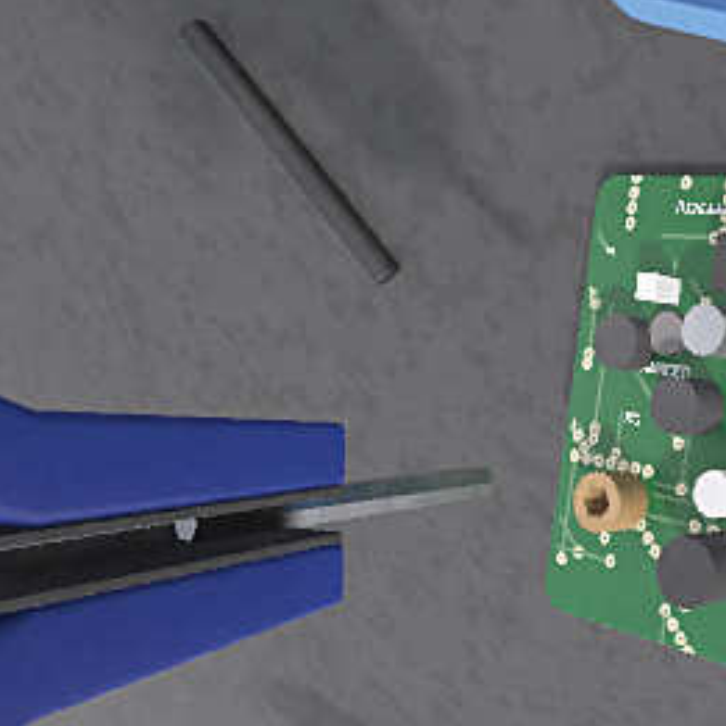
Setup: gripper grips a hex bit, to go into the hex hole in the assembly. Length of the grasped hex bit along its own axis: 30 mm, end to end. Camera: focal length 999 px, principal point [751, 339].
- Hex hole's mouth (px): [596, 502]
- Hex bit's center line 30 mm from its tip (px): [190, 522]
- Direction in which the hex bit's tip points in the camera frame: [0.50, 0.02, 0.87]
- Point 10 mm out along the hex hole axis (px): [533, 507]
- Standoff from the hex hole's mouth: 14.9 mm
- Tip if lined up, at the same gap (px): [498, 509]
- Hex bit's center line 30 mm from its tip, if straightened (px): [184, 493]
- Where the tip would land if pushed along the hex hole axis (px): [582, 476]

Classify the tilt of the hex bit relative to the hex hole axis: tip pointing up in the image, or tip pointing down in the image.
Up

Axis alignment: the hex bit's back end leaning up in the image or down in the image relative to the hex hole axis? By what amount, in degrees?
Down, 4°

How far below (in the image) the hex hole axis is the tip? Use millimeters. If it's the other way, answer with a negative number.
-2.9

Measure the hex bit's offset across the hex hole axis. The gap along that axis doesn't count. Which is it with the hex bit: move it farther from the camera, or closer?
Move it closer to the camera, 1.9 mm.

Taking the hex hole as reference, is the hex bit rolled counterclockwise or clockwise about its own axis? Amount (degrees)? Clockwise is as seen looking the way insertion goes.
Hard to tell from this view: probably between 1° counterclockwise and 30° counterclockwise. A closer look or another angle would help.

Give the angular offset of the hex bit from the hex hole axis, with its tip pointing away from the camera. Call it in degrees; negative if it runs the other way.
1
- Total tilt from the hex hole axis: 4°
